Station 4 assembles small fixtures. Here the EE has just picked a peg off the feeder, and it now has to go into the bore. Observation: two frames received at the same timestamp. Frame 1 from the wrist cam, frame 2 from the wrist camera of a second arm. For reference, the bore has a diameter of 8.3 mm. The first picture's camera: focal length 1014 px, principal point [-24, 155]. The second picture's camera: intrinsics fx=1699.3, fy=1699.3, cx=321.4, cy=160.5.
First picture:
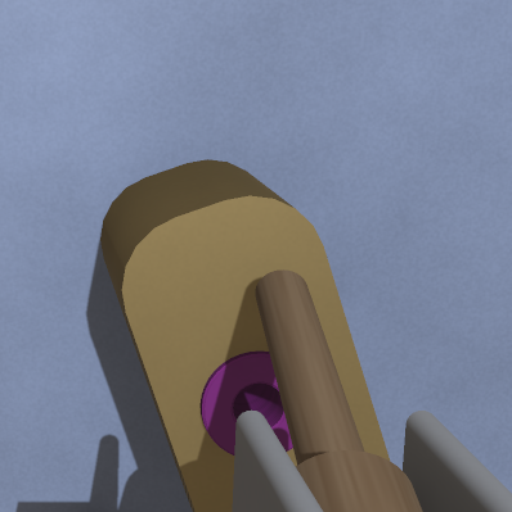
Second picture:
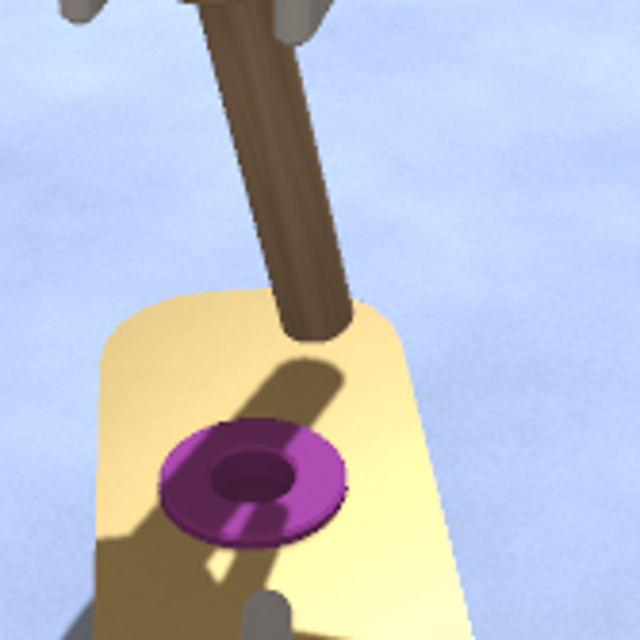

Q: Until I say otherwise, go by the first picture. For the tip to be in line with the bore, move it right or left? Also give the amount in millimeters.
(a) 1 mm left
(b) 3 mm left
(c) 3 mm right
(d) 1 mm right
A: a
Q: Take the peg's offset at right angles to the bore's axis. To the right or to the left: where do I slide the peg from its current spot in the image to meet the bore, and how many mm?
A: To the left, 1 mm
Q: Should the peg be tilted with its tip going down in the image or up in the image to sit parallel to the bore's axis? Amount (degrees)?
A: down, 12.8°
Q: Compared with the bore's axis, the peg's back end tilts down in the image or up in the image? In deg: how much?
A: down, 12.8°
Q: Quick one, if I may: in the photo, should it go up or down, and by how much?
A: Down, 21 mm
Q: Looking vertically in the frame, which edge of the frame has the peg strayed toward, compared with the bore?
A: The top edge
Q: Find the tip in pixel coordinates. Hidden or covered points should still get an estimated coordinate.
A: [280, 288]
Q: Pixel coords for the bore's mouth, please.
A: [259, 408]
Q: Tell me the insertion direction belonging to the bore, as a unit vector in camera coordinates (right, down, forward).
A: [0.01, -0.18, 0.98]
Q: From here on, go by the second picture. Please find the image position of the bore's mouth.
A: [252, 473]
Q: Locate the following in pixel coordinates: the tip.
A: [319, 323]
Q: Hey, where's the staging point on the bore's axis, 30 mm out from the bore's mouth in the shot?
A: [244, 210]
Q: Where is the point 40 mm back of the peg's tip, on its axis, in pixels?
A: [245, 24]
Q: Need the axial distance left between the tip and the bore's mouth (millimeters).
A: 3 mm
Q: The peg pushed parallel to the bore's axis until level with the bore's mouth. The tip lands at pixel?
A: [319, 350]
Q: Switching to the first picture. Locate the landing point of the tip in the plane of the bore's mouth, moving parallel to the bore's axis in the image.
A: [274, 281]
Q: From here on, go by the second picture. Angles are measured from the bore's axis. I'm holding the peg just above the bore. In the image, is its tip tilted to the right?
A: Yes
